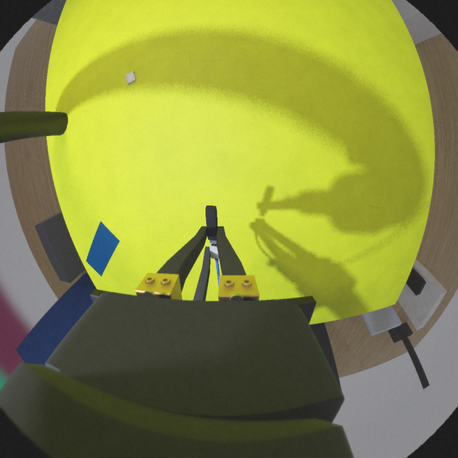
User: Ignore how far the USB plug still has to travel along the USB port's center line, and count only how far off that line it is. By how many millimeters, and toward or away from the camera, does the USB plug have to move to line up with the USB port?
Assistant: 2.7 mm away from the camera.

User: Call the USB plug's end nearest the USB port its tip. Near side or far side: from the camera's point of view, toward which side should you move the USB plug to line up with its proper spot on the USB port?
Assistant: Far side

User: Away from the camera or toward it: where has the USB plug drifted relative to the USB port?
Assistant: Toward it

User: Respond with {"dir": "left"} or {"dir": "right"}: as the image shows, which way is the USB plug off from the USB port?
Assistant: {"dir": "left"}
